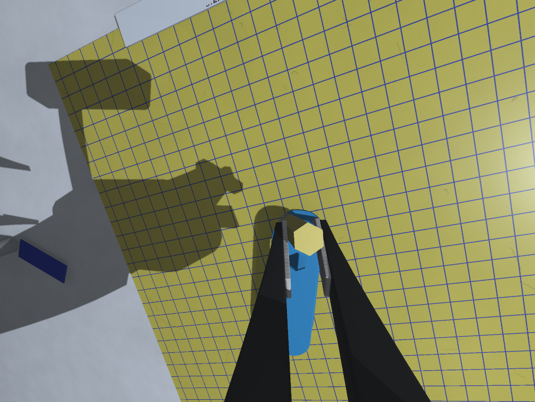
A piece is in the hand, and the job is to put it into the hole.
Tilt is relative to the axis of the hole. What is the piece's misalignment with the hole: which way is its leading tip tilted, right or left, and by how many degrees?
Left, 12 degrees
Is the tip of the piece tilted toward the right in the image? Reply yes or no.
no
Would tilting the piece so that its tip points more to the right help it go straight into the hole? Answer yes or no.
yes
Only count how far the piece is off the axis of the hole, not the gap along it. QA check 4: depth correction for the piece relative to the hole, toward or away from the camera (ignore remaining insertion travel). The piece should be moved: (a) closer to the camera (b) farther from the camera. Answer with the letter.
b
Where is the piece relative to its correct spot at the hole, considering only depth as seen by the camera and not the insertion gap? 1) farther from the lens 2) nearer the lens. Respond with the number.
2
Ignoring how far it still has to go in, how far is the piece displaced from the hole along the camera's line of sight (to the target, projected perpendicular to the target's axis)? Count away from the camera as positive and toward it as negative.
-35.3 mm
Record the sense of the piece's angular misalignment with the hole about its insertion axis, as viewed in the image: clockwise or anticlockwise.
anticlockwise
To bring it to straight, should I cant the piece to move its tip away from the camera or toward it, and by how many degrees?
Tip toward the camera, 19°
